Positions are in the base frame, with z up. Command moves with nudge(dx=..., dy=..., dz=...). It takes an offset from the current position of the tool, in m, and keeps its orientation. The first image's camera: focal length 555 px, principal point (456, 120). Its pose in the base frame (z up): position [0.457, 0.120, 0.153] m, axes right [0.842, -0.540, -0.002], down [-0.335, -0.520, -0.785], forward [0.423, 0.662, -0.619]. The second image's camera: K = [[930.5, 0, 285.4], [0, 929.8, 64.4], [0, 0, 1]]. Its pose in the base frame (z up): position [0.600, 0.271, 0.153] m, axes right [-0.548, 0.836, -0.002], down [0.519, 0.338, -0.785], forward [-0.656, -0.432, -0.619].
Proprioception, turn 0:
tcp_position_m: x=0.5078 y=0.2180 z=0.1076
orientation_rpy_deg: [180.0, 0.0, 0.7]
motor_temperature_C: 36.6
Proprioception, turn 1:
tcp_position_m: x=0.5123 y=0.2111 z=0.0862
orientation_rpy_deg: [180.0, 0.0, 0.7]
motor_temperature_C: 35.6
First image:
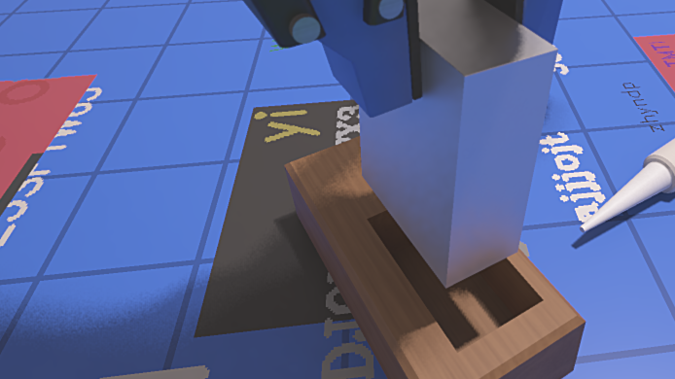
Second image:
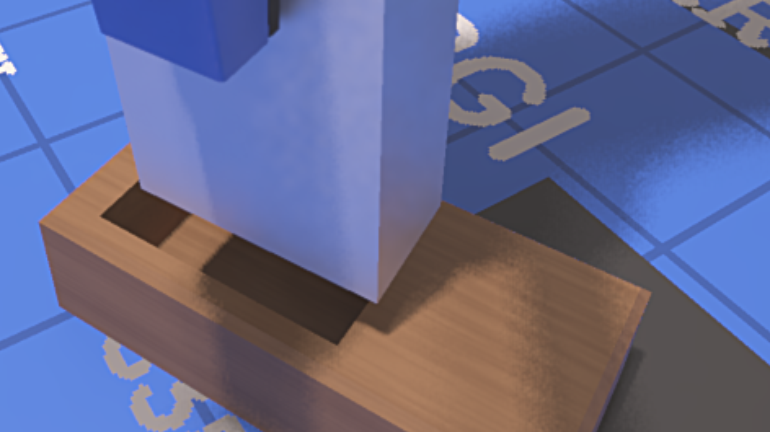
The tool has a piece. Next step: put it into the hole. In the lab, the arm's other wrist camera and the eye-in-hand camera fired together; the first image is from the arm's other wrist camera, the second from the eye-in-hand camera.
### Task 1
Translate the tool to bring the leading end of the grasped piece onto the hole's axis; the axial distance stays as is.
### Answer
nudge(dx=0.0000, dy=-0.0072, dz=0.0000)
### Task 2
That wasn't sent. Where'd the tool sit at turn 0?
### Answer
x=0.5078 y=0.2180 z=0.1076
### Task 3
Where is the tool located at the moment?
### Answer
x=0.5123 y=0.2111 z=0.0862
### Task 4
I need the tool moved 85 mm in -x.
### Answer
nudge(dx=-0.0850, dy=0.0000, dz=0.0000)
